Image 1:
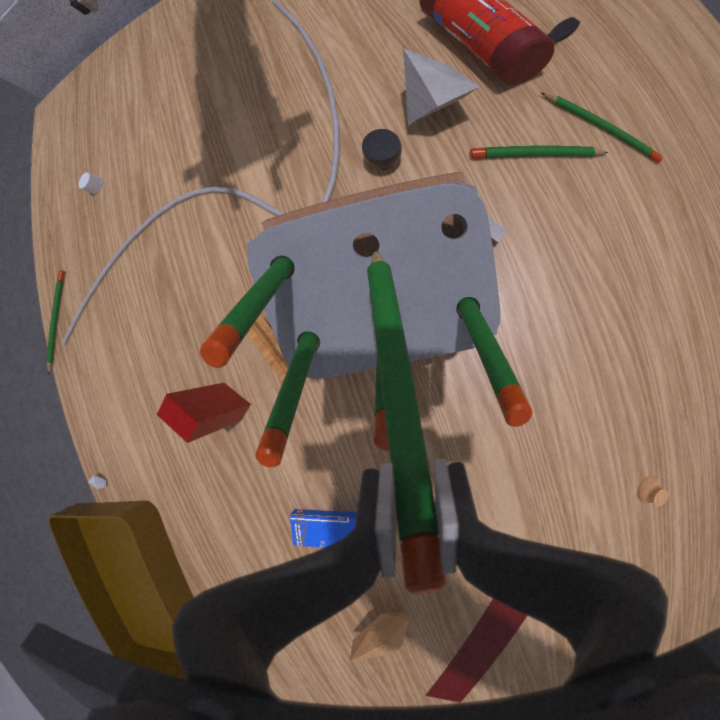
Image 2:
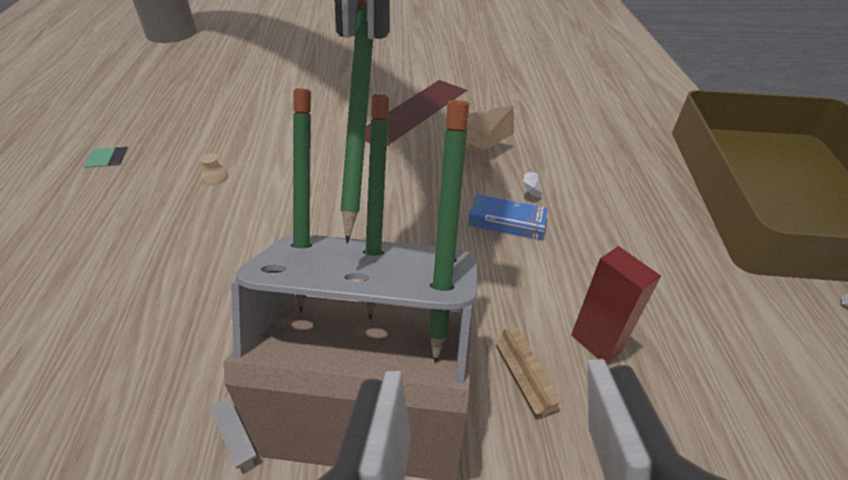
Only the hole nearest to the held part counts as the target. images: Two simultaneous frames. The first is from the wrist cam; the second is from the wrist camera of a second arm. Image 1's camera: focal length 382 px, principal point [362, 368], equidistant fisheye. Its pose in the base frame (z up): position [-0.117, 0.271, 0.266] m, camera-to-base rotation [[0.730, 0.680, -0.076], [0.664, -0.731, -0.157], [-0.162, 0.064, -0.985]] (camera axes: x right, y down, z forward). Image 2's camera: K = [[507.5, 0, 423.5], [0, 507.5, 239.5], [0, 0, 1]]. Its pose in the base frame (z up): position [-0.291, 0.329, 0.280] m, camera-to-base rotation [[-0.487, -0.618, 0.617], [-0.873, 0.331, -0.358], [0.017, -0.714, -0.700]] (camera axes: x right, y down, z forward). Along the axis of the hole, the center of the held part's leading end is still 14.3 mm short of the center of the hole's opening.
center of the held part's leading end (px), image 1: [375, 249]
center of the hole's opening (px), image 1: [366, 245]
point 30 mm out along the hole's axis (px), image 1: [362, 267]
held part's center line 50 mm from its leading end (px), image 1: [393, 355]
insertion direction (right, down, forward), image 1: [0.05, -0.52, 0.85]
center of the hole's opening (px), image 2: [356, 277]
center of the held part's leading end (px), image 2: [347, 243]
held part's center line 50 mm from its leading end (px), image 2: [357, 120]
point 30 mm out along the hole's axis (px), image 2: [359, 205]
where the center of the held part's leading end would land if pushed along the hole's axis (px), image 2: [346, 277]
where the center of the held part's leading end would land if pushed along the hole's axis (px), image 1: [376, 240]
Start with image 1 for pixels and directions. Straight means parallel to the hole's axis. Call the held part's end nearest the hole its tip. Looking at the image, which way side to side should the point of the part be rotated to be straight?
Right
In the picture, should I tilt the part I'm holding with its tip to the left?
No
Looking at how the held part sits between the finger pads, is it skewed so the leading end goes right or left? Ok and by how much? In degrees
left, 4 degrees
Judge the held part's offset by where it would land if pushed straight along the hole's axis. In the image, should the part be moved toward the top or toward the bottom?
Bottom
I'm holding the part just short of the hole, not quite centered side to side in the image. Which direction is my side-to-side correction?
Leftward.
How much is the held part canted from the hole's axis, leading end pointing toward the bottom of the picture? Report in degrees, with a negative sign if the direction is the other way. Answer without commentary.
-18
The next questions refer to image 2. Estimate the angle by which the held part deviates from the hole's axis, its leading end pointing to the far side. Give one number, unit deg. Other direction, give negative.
-19
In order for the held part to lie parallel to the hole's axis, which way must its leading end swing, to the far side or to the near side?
far side
